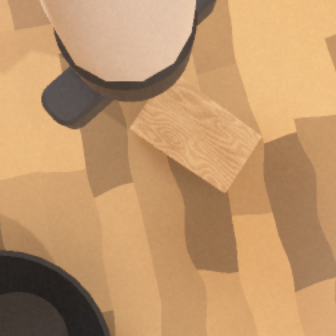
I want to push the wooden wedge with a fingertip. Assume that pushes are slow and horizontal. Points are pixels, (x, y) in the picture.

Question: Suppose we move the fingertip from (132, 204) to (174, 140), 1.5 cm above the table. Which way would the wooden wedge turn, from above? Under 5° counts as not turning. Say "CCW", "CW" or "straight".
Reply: straight

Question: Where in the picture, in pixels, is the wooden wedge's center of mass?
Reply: (184, 124)

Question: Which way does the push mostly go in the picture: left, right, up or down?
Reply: up
